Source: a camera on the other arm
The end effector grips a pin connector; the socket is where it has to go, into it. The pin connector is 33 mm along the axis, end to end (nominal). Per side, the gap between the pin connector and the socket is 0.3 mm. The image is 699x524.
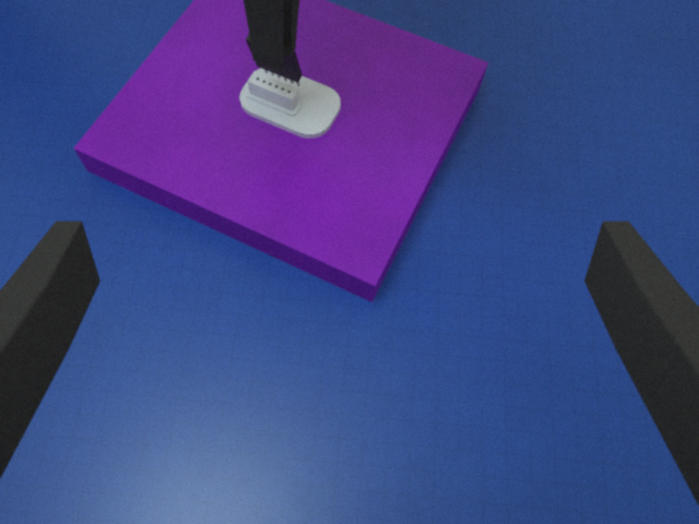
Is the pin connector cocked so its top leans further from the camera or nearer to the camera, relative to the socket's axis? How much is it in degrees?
Nearer, 13 deg

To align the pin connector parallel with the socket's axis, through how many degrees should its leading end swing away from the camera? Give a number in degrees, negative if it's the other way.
-13

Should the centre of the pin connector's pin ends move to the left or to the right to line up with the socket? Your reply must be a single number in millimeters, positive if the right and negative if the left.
-4.8

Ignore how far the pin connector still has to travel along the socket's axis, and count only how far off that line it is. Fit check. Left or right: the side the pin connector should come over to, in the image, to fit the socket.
Left

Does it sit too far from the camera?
No.

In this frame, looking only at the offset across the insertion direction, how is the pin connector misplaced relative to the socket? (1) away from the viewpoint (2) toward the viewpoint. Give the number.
2

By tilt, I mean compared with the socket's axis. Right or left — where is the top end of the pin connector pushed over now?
It is pushed over to the left.

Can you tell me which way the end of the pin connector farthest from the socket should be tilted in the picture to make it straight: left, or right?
Right

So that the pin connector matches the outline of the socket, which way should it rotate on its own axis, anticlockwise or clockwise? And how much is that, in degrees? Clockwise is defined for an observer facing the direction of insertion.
Clockwise, 1 deg

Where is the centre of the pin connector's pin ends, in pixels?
[282, 79]

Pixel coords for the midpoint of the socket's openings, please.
[273, 85]

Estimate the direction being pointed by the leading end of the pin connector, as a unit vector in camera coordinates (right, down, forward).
[0.08, 0.19, 0.98]

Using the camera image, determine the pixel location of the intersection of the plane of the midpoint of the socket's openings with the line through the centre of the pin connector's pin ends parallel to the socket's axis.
[283, 89]
